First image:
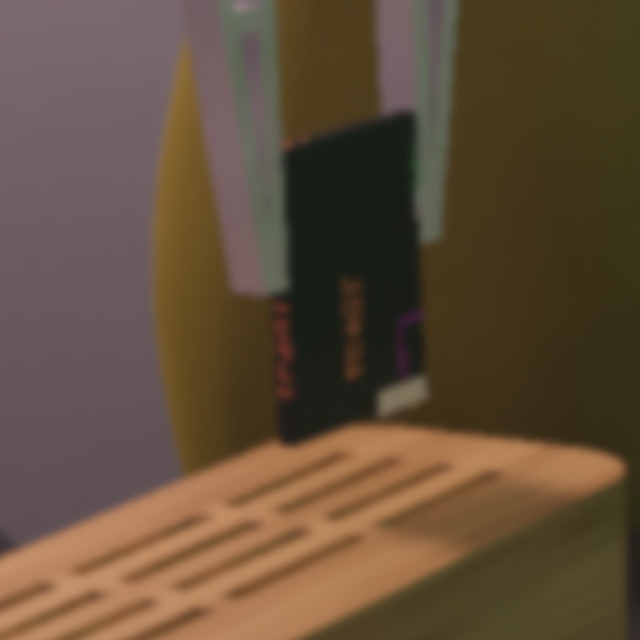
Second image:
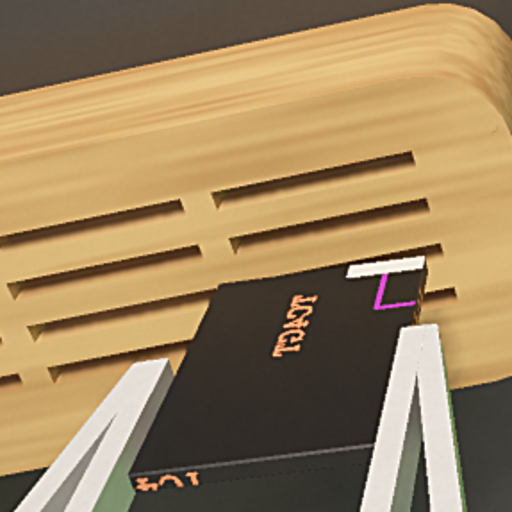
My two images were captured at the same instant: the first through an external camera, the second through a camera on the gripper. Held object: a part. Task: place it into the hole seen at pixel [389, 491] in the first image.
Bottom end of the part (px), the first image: (354,422)
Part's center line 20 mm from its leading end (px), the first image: (345,240)
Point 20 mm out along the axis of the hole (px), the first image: (383,310)
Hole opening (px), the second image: (345,271)
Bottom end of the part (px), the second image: (323,276)
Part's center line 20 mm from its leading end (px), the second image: (286,386)
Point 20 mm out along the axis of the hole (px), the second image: (314,375)
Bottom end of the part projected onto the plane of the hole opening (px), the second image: (334,243)
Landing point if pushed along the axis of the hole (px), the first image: (356,487)

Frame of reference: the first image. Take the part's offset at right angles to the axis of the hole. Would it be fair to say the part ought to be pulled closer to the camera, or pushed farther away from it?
pulled

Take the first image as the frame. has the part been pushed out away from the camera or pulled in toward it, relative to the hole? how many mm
pushed out away from the camera, 2.1 mm

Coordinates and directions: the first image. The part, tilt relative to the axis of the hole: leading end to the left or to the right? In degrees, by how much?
1° right

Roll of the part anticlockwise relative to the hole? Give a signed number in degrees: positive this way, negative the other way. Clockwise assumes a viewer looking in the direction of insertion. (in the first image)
-4

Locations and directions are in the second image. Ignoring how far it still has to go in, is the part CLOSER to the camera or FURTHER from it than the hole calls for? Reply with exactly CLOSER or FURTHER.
CLOSER

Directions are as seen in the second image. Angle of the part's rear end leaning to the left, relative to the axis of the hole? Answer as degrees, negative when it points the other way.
0
